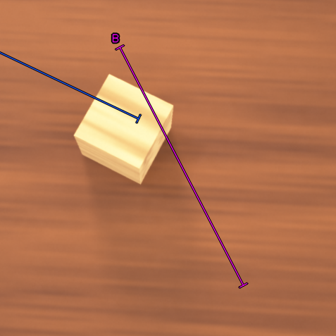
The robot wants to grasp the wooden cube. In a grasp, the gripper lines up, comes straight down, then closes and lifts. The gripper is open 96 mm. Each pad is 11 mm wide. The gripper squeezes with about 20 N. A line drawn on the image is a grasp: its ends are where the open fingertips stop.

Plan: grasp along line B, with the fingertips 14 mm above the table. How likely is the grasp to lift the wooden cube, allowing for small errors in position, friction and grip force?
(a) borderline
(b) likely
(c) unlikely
c
